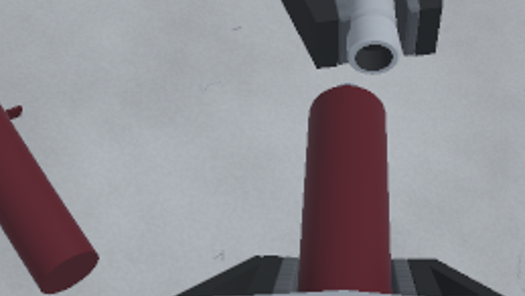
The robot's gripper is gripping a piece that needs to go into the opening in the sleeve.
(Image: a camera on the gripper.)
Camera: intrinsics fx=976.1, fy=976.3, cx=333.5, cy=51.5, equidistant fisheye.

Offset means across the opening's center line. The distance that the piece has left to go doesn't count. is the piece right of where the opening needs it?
no
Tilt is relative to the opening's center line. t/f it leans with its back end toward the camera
true
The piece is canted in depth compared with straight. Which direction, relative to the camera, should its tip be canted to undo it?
Toward the camera
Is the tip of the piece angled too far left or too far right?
Too far right
